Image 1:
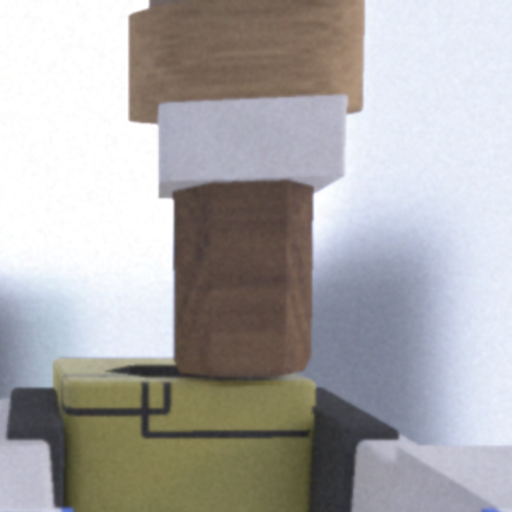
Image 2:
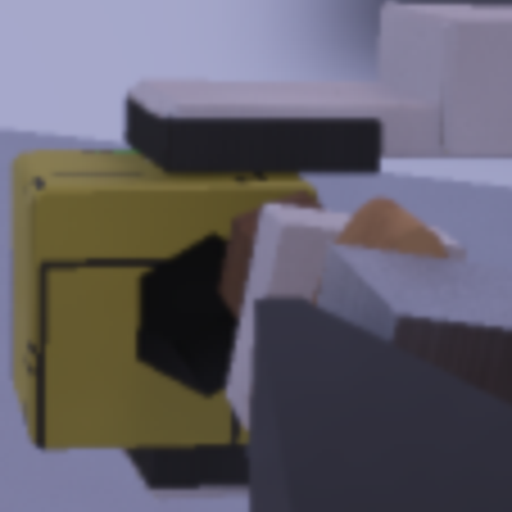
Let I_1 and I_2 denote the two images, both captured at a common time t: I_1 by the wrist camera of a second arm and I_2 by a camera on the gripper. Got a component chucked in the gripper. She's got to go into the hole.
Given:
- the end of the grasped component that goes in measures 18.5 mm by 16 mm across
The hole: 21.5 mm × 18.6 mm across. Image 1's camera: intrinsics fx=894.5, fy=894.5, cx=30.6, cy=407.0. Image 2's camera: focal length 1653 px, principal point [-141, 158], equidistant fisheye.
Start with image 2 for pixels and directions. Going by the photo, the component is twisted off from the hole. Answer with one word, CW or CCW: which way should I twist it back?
CCW

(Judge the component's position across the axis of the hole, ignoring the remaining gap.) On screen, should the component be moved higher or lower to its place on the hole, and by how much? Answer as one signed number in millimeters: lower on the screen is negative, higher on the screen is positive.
-7.4 mm

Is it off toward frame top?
Yes

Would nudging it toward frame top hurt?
Yes

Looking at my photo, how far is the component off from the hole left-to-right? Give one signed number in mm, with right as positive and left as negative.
+8.9 mm

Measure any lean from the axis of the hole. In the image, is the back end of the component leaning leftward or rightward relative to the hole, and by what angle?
Leftward, 2°

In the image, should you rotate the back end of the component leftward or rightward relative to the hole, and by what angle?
Rightward, 2°

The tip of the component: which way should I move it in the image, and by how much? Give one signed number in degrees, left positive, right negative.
2°
